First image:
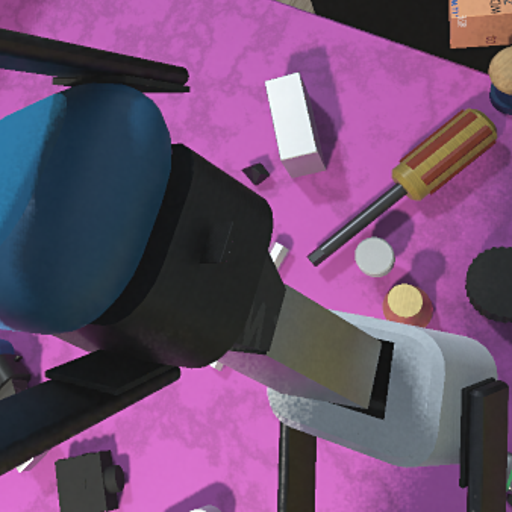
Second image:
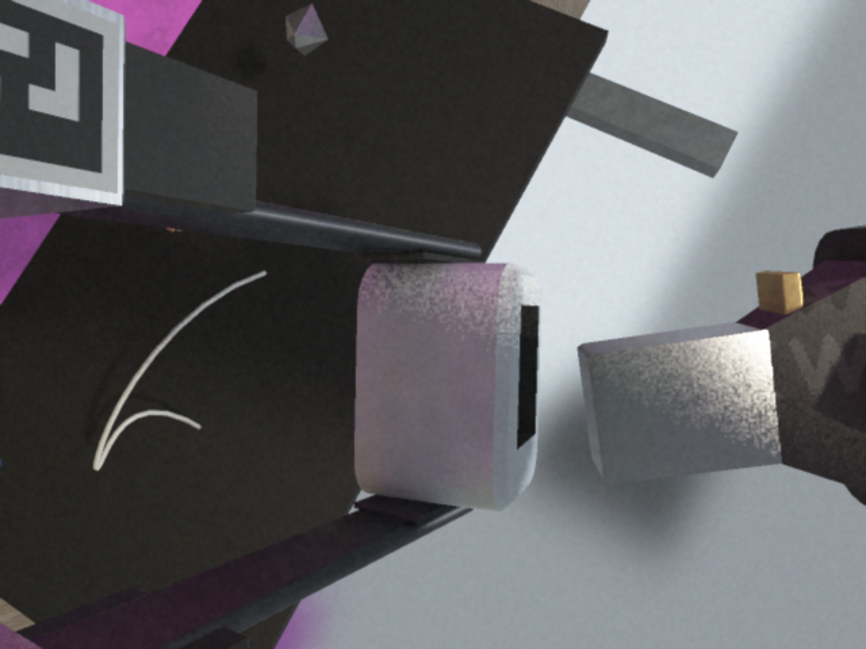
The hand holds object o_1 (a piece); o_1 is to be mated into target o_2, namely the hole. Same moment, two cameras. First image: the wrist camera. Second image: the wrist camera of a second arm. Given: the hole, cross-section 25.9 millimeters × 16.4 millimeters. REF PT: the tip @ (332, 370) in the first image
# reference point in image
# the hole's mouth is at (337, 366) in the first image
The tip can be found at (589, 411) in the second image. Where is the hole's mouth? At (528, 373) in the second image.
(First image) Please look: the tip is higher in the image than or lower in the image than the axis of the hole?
Lower
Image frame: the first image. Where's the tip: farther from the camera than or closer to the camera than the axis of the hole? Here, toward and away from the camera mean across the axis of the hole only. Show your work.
The first image: tip at (332, 370), hole at (337, 366)
The second image: tip at (589, 411), hole at (528, 373)
Let g be the gap along the axis, d the offset away from the first image's camera, and s the offset downward in the first image
s ≈ 0.9 mm
In the first image it looks 1.1 mm out along the axis: 0.54 g + 0.84 d = 1.1
In the second image it looks 11.4 mm out along the axis: 0.98 g - 0.05 d - 0.2 s = 11.4
Solving: g = 11.5 mm, d = -6.1 mm
Final answer: Closer
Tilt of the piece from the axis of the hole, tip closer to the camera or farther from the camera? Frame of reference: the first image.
Closer
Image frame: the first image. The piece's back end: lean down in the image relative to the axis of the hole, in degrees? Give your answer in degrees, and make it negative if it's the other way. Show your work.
Tip at (332, 370)
50 mm back along its center line: (155, 272)
If it were straight, that would be at (163, 355)
The difference has a component of 83.6 px up in the image
At about 5.85 px/mm, that's 83.6 / 5.85 = 14.3 mm
Its back end leans asin(14.3 / 50) = 17° that way, so its tip points down in the image
Final answer: -17
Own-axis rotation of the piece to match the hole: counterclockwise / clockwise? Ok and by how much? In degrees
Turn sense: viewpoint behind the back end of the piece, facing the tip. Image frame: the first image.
Clockwise, 6 deg
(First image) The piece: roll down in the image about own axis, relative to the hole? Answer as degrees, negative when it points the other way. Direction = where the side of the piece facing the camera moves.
-6
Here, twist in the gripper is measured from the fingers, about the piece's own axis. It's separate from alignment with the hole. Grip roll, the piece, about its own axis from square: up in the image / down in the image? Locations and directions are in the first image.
Up
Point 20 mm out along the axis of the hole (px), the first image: (284, 361)
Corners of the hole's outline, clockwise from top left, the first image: (297, 320), (394, 342), (384, 420), (286, 388)
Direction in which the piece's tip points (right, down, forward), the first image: [0.76, 0.49, 0.43]
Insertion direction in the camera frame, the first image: [0.73, 0.25, 0.63]
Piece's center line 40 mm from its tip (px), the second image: (818, 381)
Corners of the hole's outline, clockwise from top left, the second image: (520, 304), (539, 305), (535, 434), (516, 450)
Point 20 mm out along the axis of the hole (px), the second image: (639, 380)
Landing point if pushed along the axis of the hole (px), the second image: (527, 406)
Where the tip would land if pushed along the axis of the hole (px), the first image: (361, 373)
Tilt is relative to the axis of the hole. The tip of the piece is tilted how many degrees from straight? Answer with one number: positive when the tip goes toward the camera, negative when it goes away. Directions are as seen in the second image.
+14°
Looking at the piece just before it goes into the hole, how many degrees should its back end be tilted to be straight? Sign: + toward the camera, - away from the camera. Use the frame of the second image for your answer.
+14°
